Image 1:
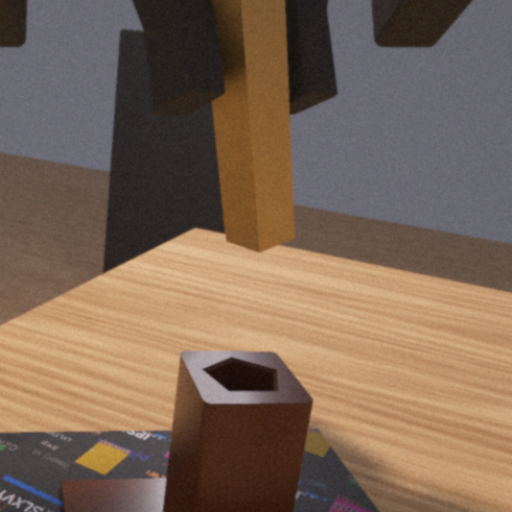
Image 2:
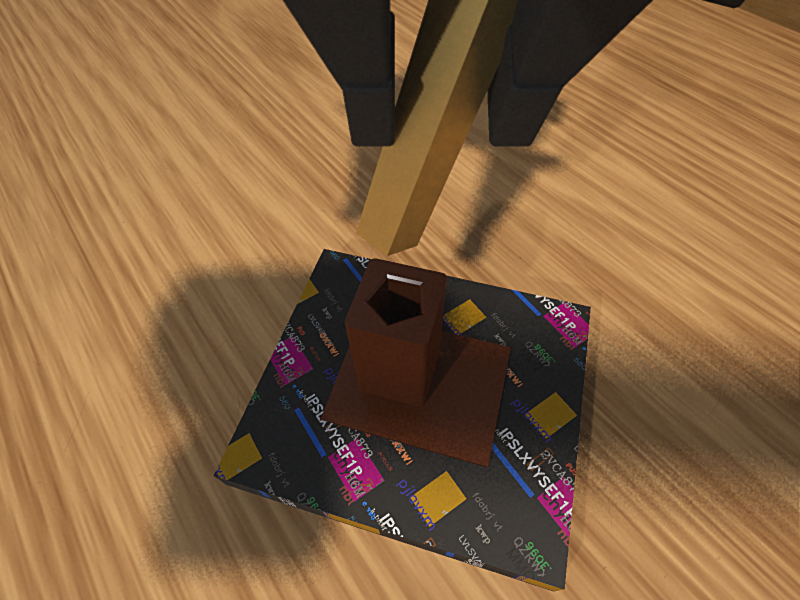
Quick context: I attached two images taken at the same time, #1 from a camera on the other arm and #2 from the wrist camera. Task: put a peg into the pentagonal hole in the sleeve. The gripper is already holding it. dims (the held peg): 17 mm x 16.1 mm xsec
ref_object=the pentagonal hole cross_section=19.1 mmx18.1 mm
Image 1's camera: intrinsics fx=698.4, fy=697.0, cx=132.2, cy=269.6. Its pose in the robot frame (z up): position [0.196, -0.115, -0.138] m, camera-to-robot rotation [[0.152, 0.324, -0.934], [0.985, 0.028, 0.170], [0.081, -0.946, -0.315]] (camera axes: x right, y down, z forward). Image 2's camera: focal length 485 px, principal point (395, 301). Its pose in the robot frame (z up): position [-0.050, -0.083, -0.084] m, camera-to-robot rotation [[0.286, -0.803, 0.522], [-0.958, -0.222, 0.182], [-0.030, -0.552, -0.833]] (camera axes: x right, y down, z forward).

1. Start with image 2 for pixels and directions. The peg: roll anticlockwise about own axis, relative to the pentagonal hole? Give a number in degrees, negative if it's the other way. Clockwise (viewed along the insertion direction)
17
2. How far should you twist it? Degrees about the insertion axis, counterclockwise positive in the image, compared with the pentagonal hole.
-17
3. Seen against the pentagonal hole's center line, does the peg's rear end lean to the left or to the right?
Right
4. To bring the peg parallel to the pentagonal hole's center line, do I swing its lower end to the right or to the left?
Right
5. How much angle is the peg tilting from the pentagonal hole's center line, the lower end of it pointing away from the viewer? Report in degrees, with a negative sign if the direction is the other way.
-6
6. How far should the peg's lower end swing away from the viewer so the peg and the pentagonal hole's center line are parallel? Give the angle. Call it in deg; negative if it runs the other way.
6
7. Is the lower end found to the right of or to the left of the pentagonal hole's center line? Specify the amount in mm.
Left, 2.0 mm
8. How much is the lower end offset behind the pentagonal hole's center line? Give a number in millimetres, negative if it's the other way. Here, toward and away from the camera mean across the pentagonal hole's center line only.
-3.7
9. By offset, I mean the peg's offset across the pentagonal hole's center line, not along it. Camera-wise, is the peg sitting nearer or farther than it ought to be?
nearer
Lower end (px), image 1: (260, 234)
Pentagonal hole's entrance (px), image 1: (243, 375)
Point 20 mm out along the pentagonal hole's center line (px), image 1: (253, 305)
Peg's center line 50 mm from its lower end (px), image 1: (246, 34)
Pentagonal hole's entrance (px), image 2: (397, 298)
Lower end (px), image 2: (386, 232)
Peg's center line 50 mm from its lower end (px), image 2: (456, 46)
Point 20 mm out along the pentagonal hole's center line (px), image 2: (395, 262)
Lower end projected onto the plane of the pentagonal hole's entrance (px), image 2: (391, 308)
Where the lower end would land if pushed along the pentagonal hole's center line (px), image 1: (241, 368)
